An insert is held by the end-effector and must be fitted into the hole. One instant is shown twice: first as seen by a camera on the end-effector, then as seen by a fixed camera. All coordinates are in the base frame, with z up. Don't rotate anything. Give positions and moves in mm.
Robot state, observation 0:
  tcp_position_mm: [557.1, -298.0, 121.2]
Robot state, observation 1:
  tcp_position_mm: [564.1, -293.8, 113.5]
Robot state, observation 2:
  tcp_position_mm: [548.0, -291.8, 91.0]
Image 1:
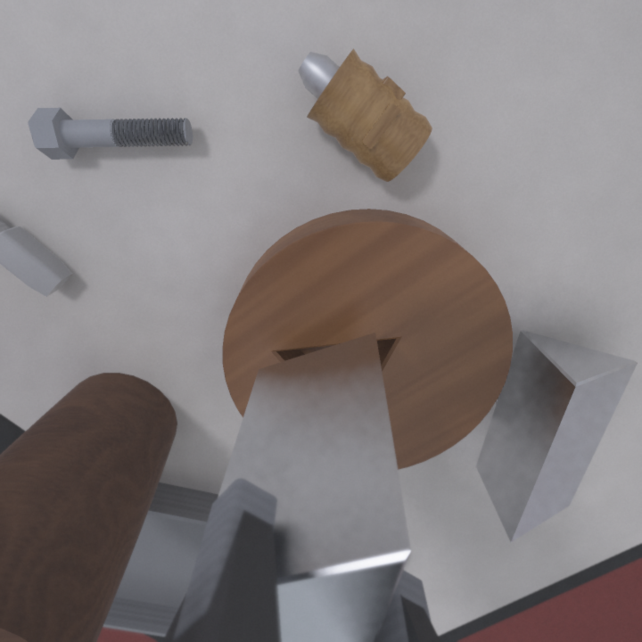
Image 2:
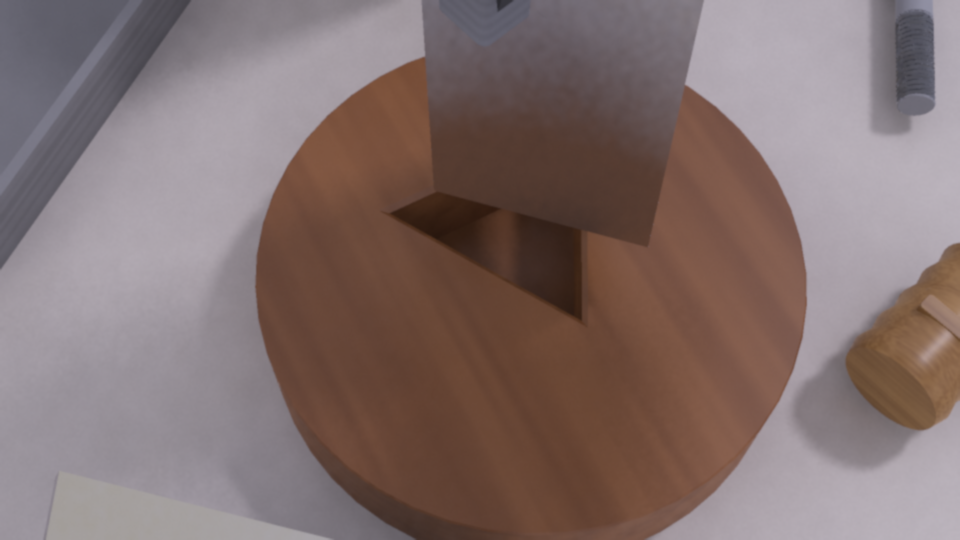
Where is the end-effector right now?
[548.0, -291.8, 91.0]

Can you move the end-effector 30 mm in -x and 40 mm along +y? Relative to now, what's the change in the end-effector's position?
[-30.0, 40.0, 0.0]

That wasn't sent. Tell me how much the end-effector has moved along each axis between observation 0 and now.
[-9.1, 6.2, -30.2]
